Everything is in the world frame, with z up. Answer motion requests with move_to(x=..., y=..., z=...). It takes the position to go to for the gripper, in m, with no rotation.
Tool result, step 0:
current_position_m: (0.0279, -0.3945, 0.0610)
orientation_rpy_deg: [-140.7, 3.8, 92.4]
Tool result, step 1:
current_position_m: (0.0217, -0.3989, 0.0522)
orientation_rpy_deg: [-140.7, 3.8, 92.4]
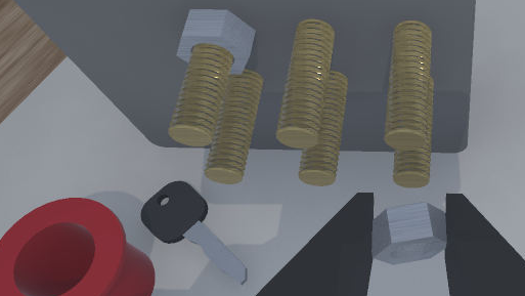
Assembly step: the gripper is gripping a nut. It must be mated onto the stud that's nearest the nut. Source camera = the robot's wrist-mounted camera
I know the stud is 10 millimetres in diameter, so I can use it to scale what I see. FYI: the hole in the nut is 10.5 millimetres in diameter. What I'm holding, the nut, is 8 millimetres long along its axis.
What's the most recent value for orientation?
[-140.7, 3.8, 92.4]
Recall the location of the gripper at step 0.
(0.0279, -0.3945, 0.0610)
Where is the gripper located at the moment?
(0.0217, -0.3989, 0.0522)
